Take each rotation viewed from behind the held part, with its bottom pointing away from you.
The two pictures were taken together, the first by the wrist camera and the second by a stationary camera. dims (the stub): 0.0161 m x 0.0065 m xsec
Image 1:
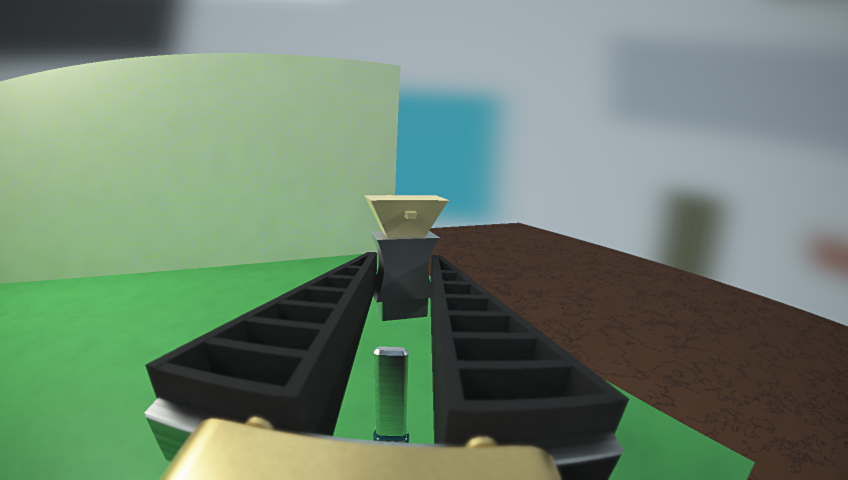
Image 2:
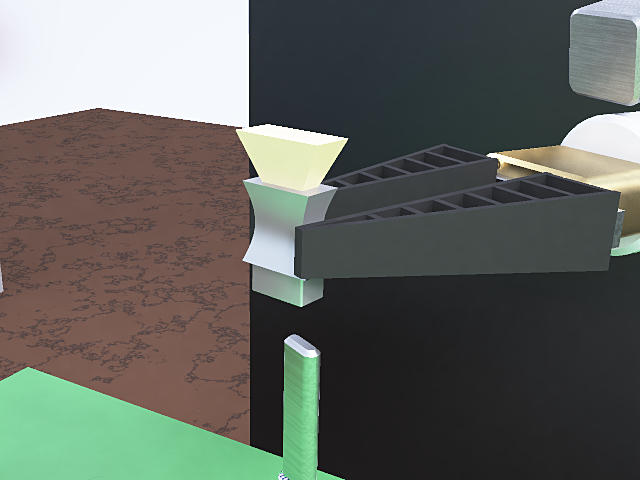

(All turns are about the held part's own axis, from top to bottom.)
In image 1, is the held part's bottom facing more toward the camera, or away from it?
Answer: Away
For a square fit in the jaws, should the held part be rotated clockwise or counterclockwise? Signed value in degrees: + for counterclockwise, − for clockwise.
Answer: -19
